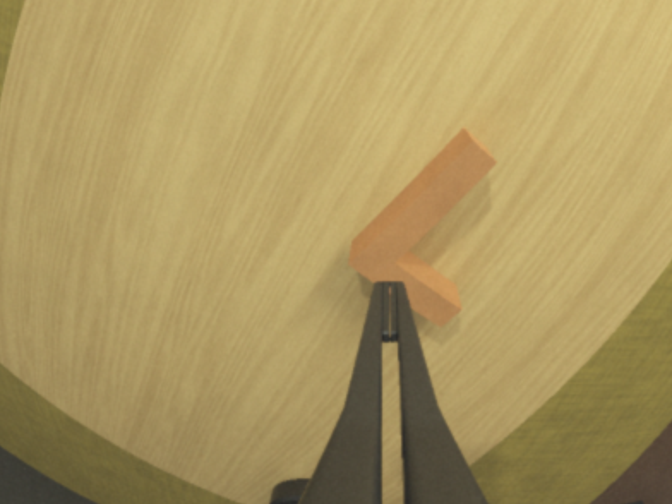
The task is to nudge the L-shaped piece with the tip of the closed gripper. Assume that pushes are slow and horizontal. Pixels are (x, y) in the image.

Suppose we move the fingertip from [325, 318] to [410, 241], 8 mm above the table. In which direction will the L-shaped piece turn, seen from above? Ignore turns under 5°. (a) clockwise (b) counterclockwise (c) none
c
